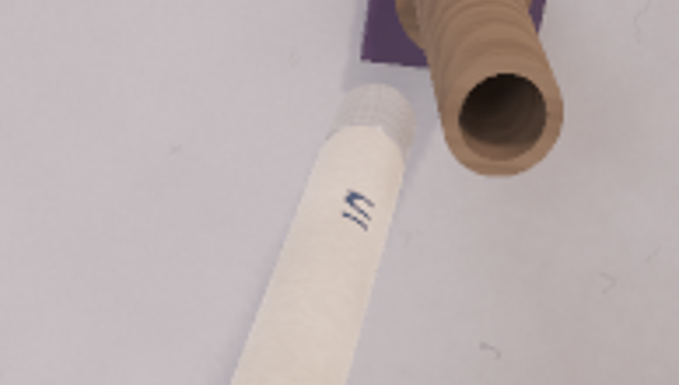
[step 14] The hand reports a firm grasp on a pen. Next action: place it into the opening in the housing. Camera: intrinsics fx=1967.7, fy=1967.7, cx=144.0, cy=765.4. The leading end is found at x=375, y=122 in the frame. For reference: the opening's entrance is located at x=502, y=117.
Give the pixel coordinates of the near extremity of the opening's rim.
x=494, y=75

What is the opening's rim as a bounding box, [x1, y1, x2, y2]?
[458, 73, 546, 161]

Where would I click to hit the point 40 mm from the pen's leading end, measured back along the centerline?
x=314, y=308

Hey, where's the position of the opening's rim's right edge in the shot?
x=546, y=105

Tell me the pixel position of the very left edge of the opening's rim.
x=459, y=129

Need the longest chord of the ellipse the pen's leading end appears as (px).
60 px

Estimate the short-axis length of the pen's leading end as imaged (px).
59 px

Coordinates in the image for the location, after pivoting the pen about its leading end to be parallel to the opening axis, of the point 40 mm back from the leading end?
x=397, y=294

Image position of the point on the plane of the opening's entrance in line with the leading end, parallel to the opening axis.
x=374, y=111

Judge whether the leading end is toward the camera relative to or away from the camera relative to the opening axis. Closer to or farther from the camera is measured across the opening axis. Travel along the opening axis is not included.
Toward

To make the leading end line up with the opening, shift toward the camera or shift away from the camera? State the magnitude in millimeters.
Away, 3.6 mm

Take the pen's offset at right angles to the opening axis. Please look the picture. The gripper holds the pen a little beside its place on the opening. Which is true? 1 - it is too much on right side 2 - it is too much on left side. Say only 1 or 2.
2

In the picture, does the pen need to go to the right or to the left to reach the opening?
It needs to go to the right.
